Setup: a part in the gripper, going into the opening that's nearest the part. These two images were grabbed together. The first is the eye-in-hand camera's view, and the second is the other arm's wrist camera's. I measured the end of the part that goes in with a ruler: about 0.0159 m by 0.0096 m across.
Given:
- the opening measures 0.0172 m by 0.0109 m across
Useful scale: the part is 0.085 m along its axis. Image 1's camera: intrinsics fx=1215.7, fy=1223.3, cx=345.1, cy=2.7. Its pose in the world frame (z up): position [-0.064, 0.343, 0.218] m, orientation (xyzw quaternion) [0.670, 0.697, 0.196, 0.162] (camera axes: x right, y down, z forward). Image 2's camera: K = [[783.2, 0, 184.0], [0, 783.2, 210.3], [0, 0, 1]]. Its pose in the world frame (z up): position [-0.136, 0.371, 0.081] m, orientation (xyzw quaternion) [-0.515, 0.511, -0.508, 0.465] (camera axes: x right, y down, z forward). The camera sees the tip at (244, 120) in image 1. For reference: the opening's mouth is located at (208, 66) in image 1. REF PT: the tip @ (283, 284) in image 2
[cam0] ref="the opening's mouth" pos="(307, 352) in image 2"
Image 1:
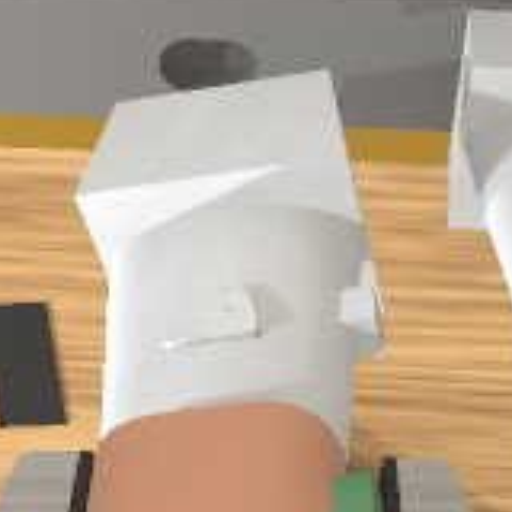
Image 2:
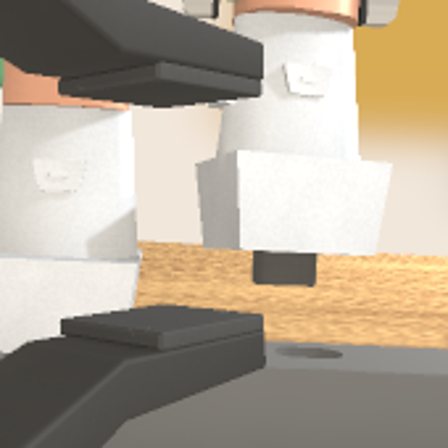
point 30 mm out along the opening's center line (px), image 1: (196, 172)
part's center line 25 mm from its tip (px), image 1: (237, 233)
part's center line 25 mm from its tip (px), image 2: (288, 181)
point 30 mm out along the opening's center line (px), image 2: (314, 229)
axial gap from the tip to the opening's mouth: 16.3 mm
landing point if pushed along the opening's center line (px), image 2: (280, 351)
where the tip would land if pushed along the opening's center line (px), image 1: (247, 66)

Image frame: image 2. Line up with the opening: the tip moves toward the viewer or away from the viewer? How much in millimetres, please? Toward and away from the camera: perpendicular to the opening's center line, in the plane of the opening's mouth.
away, 1.6 mm

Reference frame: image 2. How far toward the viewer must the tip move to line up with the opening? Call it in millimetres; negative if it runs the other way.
-1.6

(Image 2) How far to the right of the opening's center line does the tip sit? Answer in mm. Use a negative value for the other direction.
-6.6

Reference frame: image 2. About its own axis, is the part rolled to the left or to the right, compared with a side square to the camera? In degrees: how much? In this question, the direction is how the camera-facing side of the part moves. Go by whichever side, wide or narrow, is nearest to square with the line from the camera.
right, 23°

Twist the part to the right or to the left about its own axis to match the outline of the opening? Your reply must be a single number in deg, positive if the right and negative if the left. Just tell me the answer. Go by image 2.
-15

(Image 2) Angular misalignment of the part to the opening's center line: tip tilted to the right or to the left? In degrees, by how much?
right, 1°

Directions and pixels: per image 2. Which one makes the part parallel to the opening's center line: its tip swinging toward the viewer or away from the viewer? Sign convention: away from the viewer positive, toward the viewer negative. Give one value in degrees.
6

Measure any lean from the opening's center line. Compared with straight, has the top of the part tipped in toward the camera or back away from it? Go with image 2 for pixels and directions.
It has tipped 6 degrees back away from the camera.
